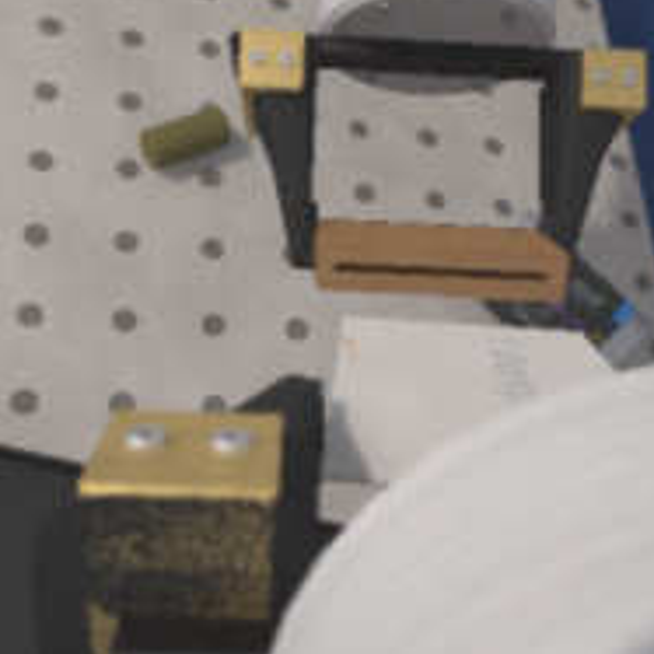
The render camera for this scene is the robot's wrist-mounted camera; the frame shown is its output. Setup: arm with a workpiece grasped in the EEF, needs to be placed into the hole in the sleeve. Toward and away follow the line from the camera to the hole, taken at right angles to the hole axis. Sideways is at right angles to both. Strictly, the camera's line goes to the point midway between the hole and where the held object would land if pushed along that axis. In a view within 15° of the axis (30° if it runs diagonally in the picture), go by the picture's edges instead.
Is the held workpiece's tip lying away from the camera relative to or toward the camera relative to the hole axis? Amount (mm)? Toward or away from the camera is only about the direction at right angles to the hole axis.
Away, 4.1 mm
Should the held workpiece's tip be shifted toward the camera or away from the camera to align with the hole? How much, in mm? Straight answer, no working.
Toward, 4.1 mm
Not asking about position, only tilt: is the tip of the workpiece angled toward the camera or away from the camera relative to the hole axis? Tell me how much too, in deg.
Away, 4 degrees
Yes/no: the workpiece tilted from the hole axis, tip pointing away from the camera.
Yes
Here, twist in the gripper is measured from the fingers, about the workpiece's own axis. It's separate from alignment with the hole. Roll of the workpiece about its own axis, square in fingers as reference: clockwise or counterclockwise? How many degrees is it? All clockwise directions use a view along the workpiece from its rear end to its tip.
0 degrees
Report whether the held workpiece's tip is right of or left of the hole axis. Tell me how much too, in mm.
Left, 2.2 mm
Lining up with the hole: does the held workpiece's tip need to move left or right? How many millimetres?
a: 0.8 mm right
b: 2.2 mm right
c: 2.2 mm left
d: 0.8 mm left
b
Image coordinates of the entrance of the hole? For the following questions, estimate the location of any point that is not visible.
(442, 273)
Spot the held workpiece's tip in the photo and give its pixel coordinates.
(461, 326)
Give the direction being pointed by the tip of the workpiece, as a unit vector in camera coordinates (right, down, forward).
[0.05, -0.30, 0.95]
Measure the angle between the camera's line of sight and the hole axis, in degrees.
16 degrees
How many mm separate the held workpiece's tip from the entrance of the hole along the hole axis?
Unclear from this far: about 17 to 41 mm. A closer look would help.
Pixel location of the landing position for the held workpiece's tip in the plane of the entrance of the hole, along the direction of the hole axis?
(442, 290)
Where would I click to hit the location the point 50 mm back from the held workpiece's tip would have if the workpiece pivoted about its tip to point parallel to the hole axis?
(508, 412)
